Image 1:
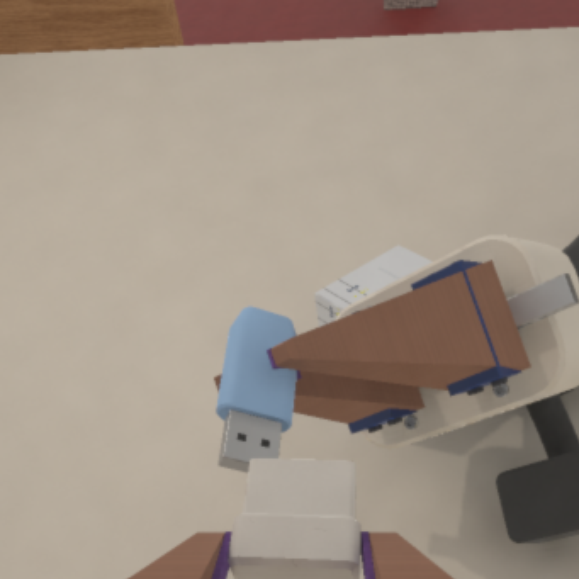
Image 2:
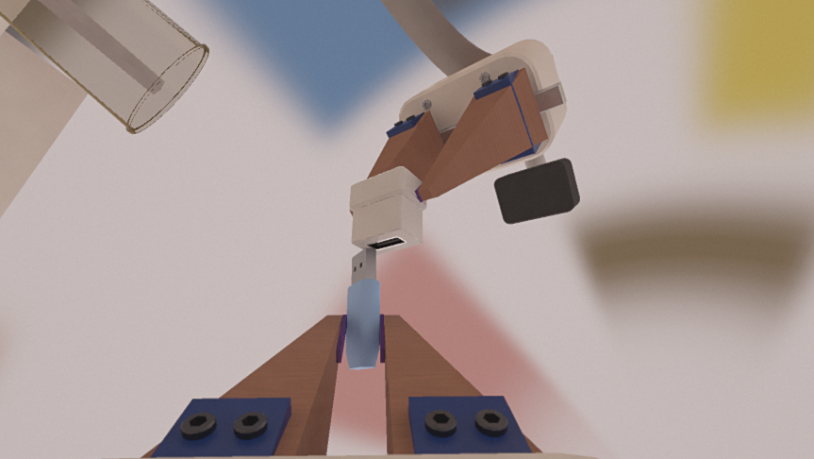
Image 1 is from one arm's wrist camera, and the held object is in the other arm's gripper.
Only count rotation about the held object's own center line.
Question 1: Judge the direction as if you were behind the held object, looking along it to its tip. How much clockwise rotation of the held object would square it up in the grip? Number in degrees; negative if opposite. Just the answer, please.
-27

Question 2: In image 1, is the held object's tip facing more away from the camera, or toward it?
Toward

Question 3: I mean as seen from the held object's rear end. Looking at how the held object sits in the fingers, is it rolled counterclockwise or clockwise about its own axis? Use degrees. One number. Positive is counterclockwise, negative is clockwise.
-27

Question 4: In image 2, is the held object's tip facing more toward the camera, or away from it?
Away
